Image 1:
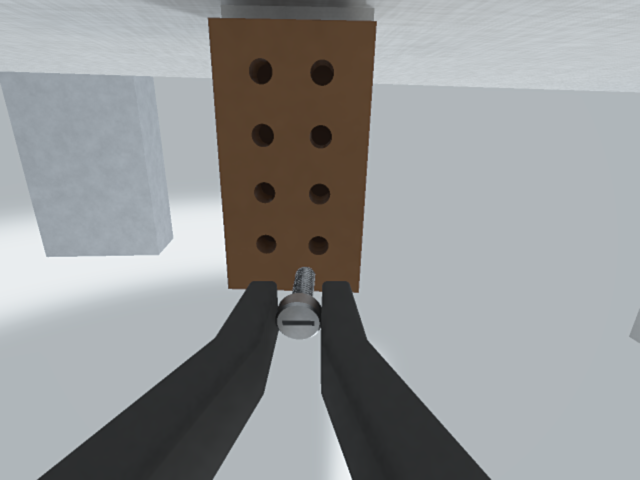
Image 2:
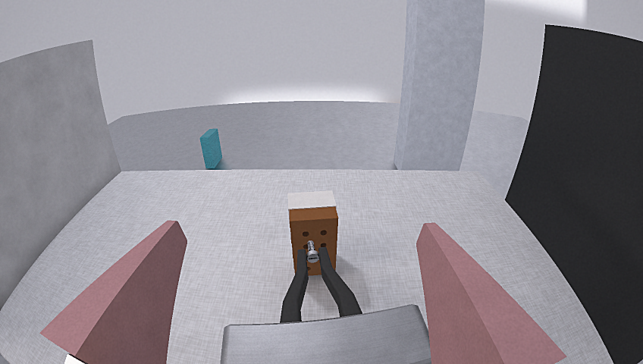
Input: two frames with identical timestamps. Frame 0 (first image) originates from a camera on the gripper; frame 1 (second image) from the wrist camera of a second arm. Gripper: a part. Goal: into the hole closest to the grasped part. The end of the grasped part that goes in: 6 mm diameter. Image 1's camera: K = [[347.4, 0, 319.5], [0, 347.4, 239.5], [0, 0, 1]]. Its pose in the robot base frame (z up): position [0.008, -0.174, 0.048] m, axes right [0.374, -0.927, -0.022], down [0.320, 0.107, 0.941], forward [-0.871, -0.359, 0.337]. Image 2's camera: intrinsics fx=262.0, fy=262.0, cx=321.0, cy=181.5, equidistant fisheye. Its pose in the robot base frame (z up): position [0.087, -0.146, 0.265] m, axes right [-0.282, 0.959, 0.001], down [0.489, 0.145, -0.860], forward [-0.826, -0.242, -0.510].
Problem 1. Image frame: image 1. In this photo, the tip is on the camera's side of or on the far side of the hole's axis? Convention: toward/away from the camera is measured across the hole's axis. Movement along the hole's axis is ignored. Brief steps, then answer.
Image 1: tip at (305, 274), hole at (318, 245)
Image 2: tip at (310, 242), hole at (305, 234)
Let g be the gap along the axis, d the offset away from image 1's camera, and s the offset to the right in image 1
s ≈ -3.1 mm
In image 1 it looks 9.0 mm out along the axis: 0.35 g + 0.94 d + 0.04 s = 9.0
In image 2 it looks 8.8 mm out along the axis: 0.67 g - 0.74 d - 0.09 s = 8.8
Solving: g = 16.6 mm, d = 3.5 mm
Answer: Far side
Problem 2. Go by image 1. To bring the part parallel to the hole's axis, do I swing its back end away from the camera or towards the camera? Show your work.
If it were straight, the part would be seen about 26° from end-on
It's seen about 32° from end-on
Its back end leans 32 - 26 = 6° away from the camera, so its tip points towards the camera
Answer: Towards
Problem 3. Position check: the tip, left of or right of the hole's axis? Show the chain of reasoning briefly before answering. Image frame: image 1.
Tip at (305, 274), hole at (318, 245)
Gap along the axis ≈ 16.5 mm
Pushed straight in, it lands at (308, 254)
Its miss has a component of 9.1 px left
Scale that way ≈ 2.92 px/mm
Offset = 9.1 / 2.92 = 3.1 mm
Answer: Left
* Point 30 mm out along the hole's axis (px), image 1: (315, 286)
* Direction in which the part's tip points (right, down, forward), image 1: [0.04, -0.43, 0.90]
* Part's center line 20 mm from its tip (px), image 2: (312, 256)
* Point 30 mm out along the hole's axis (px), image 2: (308, 255)
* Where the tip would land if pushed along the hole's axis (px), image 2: (309, 231)
